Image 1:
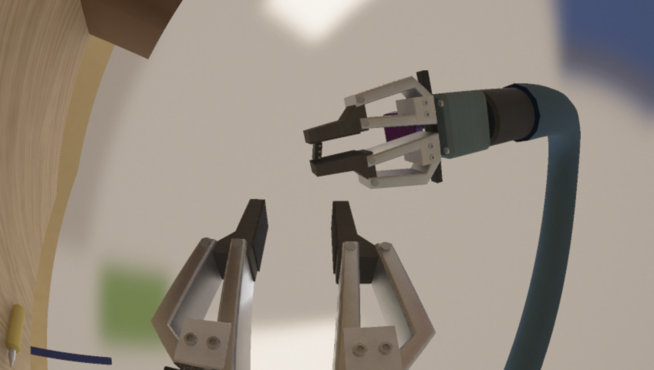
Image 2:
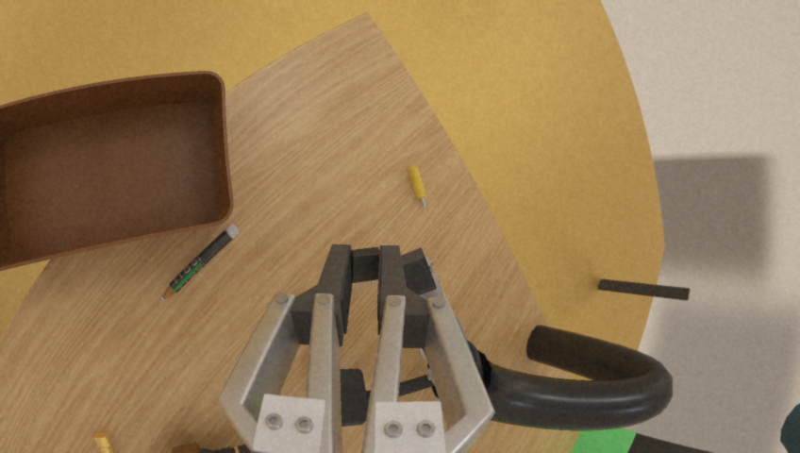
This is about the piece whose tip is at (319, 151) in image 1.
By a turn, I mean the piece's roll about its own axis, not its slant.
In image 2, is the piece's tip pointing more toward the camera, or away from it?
Away
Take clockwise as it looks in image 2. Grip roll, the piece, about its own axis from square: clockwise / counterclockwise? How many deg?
Counterclockwise, 16°
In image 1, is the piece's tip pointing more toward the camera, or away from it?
Toward
